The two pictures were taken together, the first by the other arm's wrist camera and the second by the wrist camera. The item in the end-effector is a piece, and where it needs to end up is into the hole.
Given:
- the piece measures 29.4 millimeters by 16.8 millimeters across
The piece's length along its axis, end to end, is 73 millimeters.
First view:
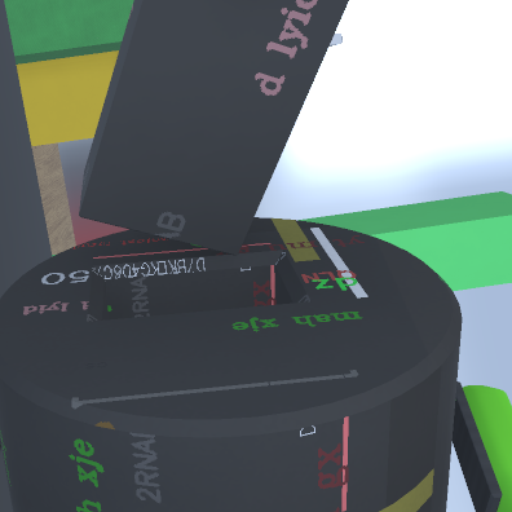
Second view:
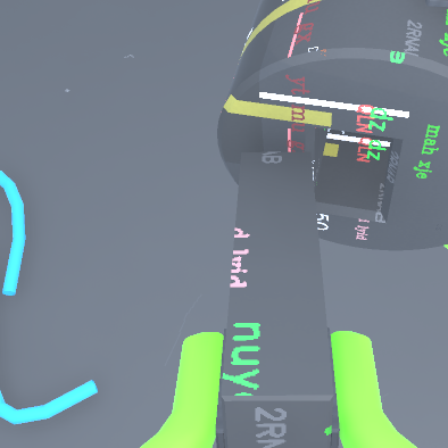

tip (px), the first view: (158, 214)
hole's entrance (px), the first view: (194, 282)
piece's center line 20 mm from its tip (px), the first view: (192, 119)
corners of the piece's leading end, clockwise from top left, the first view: (86, 175), (224, 211), (233, 255), (81, 217)
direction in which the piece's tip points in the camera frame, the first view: [-0.34, 0.80, 0.49]
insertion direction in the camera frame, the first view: [0.04, 0.93, 0.36]
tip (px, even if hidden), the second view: (276, 200)
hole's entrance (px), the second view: (348, 178)
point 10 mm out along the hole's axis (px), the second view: (343, 210)
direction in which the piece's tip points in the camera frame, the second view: [0.00, -0.54, 0.84]
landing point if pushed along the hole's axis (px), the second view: (281, 179)
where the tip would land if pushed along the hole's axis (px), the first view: (160, 248)
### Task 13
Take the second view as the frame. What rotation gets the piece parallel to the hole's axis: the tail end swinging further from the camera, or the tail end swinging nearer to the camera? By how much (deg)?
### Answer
further, 22°
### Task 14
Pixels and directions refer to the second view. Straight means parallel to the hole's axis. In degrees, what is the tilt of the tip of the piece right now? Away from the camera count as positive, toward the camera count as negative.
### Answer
+22°
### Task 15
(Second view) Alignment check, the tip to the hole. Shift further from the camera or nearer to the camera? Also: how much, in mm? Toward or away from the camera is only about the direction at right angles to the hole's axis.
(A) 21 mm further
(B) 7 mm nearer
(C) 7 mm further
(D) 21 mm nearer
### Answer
B
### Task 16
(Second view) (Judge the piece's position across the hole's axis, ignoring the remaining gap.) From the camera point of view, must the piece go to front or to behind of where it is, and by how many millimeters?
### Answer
To front, 7 mm
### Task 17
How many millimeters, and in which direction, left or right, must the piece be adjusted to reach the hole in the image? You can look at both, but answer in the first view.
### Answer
6 mm, right
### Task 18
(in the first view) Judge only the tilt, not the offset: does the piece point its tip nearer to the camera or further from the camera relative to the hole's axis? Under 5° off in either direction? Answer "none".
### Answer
further
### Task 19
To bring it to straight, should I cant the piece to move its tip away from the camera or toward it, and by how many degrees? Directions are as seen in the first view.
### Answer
Tip toward the camera, 12°
